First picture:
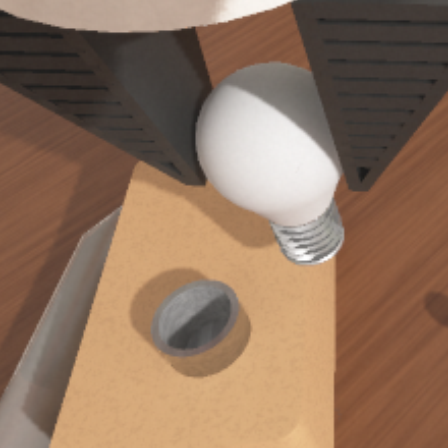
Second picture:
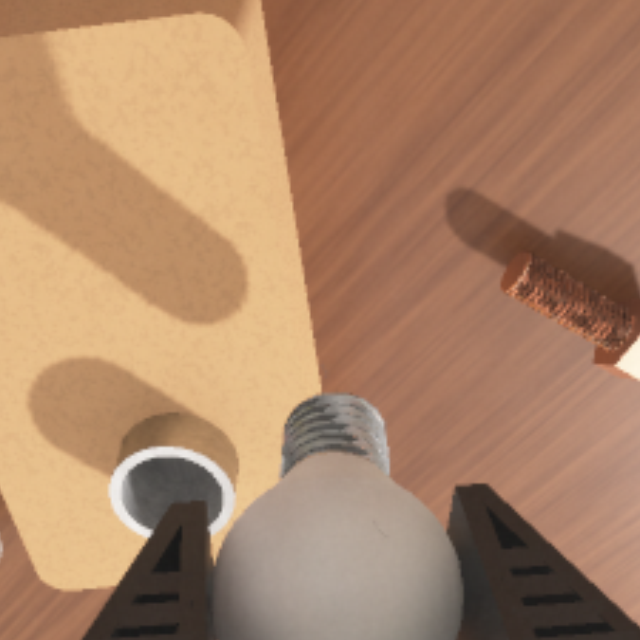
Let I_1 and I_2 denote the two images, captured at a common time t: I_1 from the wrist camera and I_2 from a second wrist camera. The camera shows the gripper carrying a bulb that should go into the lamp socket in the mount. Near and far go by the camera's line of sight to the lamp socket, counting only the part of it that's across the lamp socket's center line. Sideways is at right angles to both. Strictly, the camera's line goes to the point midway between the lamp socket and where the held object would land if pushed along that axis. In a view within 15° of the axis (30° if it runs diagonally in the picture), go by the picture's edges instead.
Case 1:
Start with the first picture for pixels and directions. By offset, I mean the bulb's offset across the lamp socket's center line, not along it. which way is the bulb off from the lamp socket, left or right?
right
